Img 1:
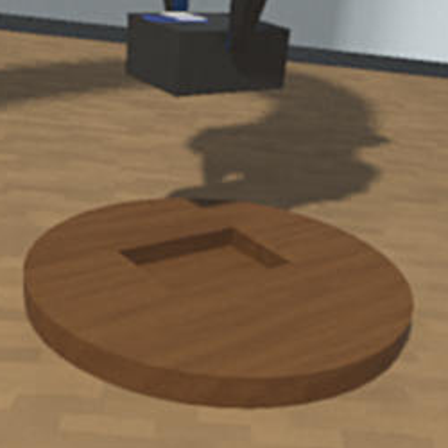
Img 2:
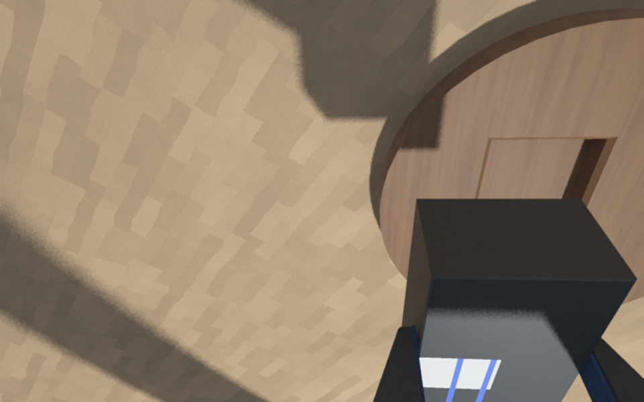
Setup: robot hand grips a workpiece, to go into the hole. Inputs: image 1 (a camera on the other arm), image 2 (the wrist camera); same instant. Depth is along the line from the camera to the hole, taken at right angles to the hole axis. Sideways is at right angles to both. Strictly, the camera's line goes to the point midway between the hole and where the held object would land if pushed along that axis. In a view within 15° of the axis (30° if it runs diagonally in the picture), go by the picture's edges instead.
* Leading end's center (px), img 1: [205, 82]
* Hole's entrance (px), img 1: [207, 253]
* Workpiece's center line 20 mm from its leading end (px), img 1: [209, 31]
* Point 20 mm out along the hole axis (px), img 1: [211, 206]
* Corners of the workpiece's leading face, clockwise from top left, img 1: [125, 74], [229, 69], [283, 89], [176, 97]
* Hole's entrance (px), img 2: [530, 204]
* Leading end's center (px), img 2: [475, 276]
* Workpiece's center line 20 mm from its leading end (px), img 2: [496, 342]
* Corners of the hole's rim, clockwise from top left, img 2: [492, 142], [610, 141], [560, 256], [466, 255]
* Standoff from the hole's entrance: 57.7 mm
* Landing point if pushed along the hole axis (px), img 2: [440, 161]
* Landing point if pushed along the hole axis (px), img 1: [194, 211]
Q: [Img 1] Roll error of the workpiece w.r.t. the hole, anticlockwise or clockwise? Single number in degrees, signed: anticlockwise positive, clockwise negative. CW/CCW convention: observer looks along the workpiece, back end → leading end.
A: 0
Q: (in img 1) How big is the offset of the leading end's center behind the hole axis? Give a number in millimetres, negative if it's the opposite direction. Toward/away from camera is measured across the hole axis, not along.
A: +43.2
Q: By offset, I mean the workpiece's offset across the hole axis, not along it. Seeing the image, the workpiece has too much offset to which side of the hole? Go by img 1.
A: The left
